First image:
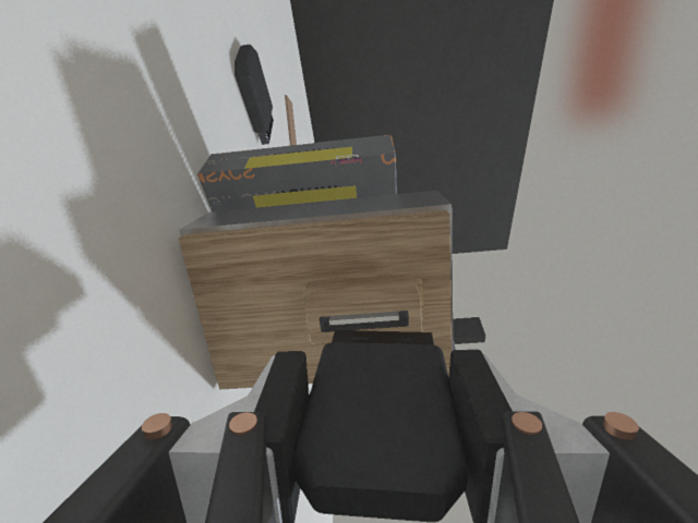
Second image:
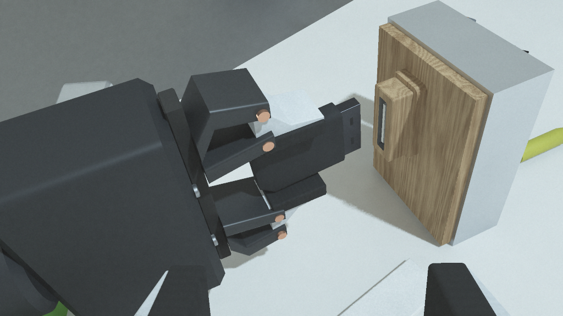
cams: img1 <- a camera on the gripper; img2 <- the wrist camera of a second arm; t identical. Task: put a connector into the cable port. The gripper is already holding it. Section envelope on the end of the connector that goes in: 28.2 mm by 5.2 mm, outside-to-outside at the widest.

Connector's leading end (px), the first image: (382, 338)
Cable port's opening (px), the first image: (364, 321)
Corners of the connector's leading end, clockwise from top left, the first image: (334, 329), (432, 331), (431, 347), (335, 344)
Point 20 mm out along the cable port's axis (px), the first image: (364, 358)
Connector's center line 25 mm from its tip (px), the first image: (380, 397)
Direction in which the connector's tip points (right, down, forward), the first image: [0.10, -0.36, 0.93]
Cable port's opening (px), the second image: (381, 124)
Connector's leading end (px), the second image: (357, 123)
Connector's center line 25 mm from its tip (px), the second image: (307, 146)
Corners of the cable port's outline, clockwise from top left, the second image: (379, 96), (386, 103), (383, 151), (377, 143)
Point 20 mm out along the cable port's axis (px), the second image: (342, 140)
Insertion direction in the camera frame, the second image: [0.91, -0.36, 0.21]
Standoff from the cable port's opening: 12 mm
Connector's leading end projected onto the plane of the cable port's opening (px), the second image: (381, 114)
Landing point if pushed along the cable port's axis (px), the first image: (381, 318)
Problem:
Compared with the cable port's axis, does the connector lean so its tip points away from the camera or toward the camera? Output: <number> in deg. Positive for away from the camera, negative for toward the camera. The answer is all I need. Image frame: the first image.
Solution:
0
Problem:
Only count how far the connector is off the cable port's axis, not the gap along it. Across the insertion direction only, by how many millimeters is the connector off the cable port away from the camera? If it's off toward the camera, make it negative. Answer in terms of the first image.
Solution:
-1 mm
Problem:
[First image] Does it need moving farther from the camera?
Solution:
Yes.
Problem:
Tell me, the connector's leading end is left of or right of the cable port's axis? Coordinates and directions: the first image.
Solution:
Right
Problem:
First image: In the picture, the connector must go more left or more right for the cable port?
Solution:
More left
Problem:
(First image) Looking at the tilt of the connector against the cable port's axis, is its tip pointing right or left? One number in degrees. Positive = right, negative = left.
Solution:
+4
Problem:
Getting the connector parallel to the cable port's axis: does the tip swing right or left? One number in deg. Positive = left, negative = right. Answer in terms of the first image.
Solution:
+4
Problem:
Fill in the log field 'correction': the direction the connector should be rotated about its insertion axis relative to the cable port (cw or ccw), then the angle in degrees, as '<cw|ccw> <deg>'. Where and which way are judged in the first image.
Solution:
ccw 4
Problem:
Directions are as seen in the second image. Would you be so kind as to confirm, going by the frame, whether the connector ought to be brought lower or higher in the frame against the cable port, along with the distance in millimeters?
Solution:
Lower, 4 mm
